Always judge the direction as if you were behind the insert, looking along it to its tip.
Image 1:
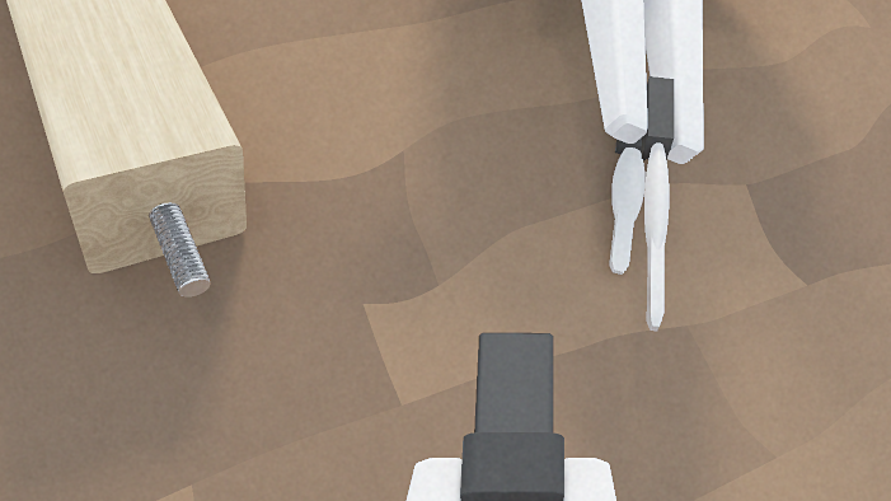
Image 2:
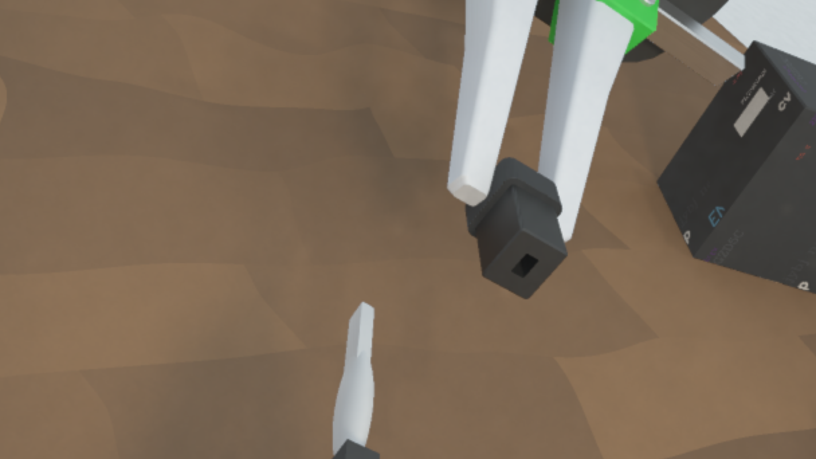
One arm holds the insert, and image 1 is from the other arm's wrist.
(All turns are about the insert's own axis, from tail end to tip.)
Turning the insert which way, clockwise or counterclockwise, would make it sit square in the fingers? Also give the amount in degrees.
counterclockwise, 29 deg
